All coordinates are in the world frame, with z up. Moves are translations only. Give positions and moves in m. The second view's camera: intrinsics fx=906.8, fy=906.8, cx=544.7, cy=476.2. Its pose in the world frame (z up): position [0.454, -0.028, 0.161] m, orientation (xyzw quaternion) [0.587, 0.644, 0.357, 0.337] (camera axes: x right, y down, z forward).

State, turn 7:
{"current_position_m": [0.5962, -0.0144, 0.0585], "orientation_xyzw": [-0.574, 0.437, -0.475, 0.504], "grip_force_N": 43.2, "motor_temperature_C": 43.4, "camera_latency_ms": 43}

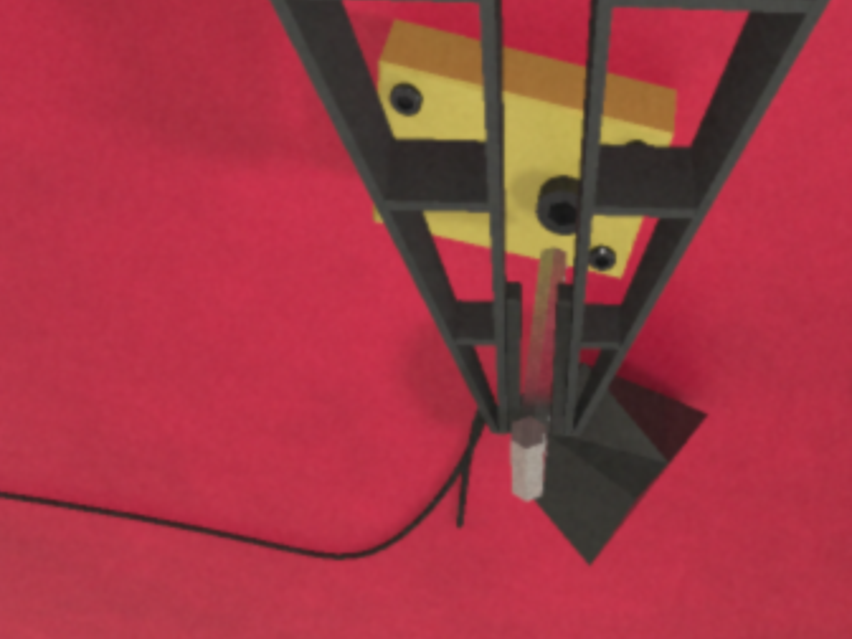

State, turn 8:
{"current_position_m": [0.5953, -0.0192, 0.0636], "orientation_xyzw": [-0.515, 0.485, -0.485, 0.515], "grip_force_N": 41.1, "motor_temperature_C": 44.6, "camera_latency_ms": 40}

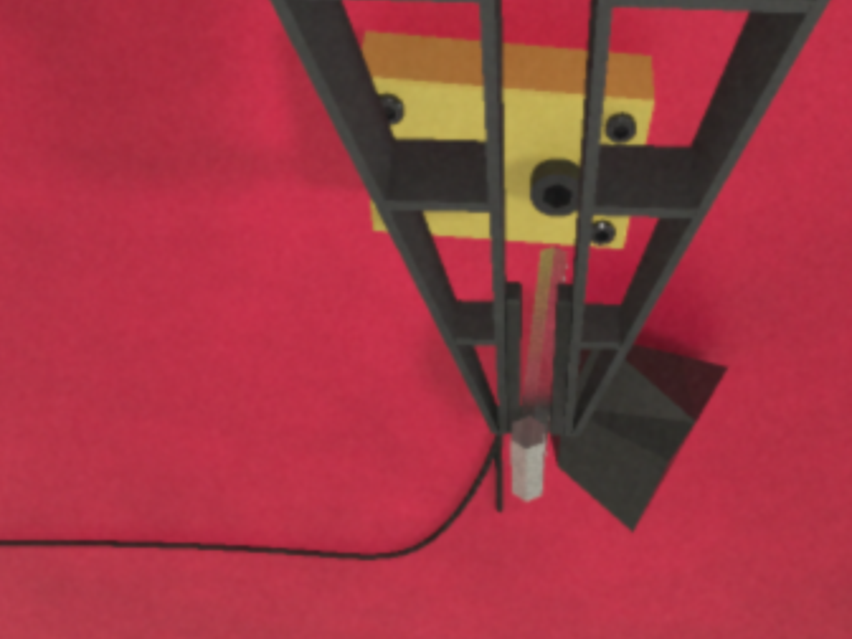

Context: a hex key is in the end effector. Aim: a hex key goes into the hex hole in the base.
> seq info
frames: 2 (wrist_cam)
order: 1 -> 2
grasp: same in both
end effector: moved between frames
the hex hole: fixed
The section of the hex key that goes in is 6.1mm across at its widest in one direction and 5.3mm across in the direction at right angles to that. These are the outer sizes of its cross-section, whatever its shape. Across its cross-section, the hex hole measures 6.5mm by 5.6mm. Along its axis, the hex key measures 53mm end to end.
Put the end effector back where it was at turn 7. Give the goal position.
[0.5962, -0.0144, 0.0585]
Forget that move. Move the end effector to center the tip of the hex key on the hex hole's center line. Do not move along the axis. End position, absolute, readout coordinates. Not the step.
[0.5886, -0.0193, 0.0636]
